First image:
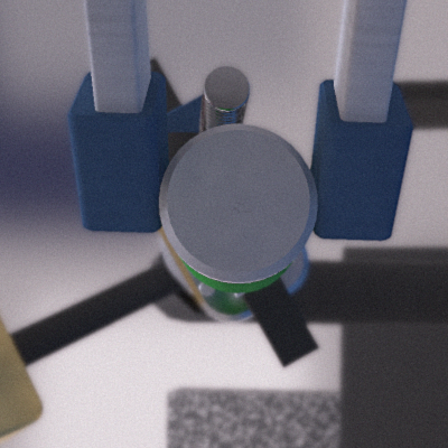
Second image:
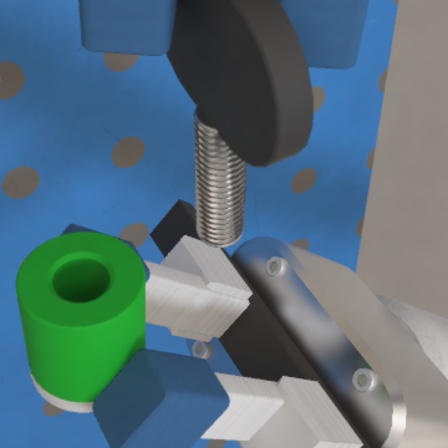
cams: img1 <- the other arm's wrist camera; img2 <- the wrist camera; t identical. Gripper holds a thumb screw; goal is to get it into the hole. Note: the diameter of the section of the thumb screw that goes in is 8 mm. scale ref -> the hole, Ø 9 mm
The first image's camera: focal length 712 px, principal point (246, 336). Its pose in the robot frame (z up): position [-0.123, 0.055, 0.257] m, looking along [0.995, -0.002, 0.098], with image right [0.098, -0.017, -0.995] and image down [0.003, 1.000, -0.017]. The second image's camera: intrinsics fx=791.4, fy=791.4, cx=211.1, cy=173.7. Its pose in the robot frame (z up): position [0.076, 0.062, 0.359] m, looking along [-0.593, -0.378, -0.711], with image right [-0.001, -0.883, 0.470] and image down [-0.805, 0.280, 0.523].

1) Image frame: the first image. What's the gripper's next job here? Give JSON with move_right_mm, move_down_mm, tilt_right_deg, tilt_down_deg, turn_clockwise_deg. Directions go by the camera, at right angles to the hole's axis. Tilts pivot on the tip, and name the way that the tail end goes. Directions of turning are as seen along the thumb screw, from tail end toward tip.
{"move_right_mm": 1.7, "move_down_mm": 23.5, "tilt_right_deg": 4, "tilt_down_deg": -5, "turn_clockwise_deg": 0}
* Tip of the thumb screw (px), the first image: (227, 87)
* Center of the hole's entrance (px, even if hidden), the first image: (237, 230)
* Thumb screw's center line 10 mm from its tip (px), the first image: (223, 112)
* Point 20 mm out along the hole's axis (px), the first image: (237, 246)
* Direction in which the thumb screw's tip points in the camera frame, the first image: [0.09, -0.10, -0.99]
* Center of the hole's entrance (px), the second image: (81, 276)
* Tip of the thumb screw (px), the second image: (219, 229)
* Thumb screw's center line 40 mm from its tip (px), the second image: (223, 37)
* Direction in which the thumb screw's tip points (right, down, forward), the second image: [0.00, 0.66, 0.75]
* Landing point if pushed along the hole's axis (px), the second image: (218, 239)
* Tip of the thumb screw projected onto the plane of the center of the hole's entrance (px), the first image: (226, 82)

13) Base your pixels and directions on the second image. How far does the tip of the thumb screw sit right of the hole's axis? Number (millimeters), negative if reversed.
+22.2
